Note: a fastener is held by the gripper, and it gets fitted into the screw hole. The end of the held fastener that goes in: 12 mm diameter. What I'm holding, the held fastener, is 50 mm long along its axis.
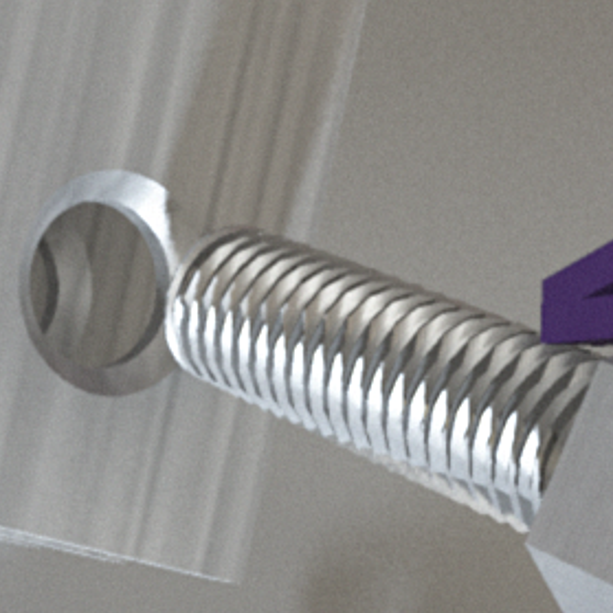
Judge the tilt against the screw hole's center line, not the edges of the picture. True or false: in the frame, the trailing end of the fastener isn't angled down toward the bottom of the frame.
False
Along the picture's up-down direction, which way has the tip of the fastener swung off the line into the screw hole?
Upward
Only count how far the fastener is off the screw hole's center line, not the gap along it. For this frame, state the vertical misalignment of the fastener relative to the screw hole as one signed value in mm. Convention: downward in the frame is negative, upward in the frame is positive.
-1 mm
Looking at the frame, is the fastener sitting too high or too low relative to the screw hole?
Too low
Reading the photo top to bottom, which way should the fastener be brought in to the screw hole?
Toward the top
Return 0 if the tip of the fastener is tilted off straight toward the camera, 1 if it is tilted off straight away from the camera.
0
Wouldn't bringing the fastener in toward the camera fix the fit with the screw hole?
Yes
